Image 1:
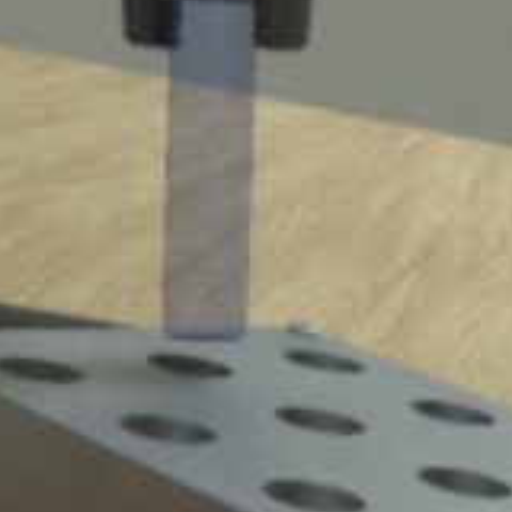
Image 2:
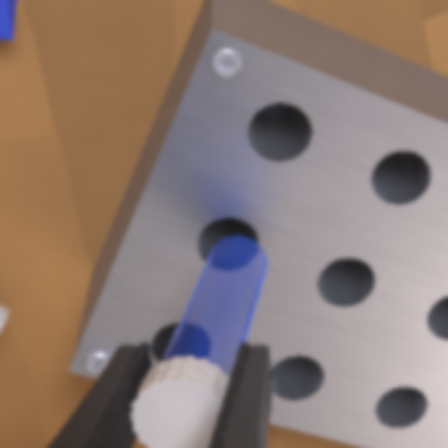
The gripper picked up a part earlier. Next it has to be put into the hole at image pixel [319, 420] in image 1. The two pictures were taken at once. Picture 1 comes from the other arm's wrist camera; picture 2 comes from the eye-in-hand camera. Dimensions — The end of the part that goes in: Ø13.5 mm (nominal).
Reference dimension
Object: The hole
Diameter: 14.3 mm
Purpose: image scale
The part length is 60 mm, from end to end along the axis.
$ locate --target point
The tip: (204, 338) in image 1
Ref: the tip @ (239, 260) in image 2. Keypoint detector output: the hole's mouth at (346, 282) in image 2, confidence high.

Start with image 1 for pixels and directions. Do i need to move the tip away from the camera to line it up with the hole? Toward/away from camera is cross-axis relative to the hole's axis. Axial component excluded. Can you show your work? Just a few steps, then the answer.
Image 1: tip at (204, 338), hole at (319, 420)
Image 2: tip at (239, 260), hole at (346, 282)
Let g be the gap along the axis, d the offset away from image 1's camera, and s the offset to the right in image 1
s ≈ -19.9 mm
In image 1 it looks 9.6 mm out along the axis: 0.97 g + 0.23 d + 0.01 s = 9.6
In image 2 it looks -10.6 mm out along the axis: 0.55 g - 0.83 d - 0.14 s = -10.6
Solving: g = 5.4 mm, d = 19.7 mm
=> no
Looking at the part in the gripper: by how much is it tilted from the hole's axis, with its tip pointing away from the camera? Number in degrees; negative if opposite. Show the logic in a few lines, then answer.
If it were straight, the part would be seen about 78° from end-on
It's seen about 86° from end-on
Its rear end leans 86 - 78 = 8° away from the camera, so its tip points towards the camera
=> -8
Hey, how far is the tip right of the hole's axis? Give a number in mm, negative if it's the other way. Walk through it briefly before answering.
Tip at (204, 338), hole at (319, 420)
Gap along the axis ≈ 5.3 mm
Pushed straight in, it lands at (199, 370)
Its miss has a component of 127.3 px left
Scale that way ≈ 6.4 px/mm
Offset = 127.3 / 6.4 = 19.9 mm
=> -19.9
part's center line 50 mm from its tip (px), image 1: (213, 17)
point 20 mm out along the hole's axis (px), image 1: (343, 292)
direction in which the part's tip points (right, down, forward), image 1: [-0.04, 0.99, 0.16]
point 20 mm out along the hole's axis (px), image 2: (357, 330)
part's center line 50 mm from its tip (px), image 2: (192, 387)
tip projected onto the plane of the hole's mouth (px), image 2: (238, 249)
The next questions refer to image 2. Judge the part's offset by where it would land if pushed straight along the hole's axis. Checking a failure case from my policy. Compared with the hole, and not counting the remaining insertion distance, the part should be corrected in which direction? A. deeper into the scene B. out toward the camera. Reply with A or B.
A
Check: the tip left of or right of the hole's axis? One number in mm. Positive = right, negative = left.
-24.3
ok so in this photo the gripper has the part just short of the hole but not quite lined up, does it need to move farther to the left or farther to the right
farther to the right
